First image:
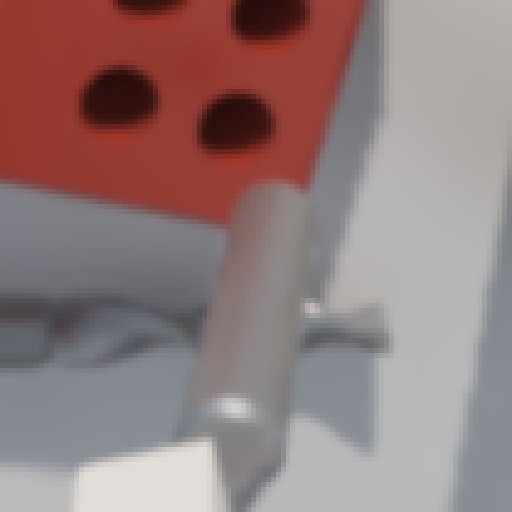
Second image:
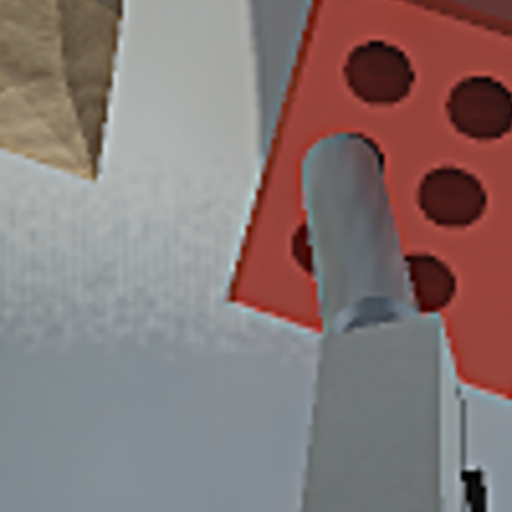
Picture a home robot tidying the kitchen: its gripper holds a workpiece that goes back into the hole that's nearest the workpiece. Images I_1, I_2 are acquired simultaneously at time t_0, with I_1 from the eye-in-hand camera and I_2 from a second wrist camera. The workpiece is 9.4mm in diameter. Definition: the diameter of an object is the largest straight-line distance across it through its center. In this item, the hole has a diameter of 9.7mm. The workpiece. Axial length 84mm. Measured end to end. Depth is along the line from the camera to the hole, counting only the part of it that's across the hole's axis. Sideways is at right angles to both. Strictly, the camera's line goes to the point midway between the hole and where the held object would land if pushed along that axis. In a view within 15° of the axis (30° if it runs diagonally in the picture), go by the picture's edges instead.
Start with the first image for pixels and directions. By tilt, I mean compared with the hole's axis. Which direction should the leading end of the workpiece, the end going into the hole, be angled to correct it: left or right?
left
